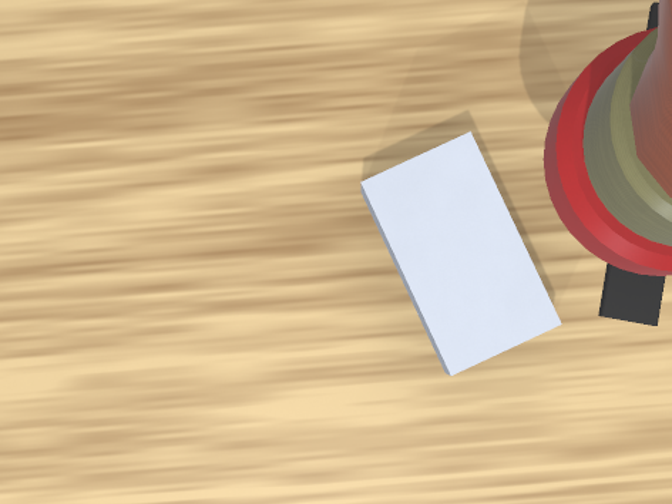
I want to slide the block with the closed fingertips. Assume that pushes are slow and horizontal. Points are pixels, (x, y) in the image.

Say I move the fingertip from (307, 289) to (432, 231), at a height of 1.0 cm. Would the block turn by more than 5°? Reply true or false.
true
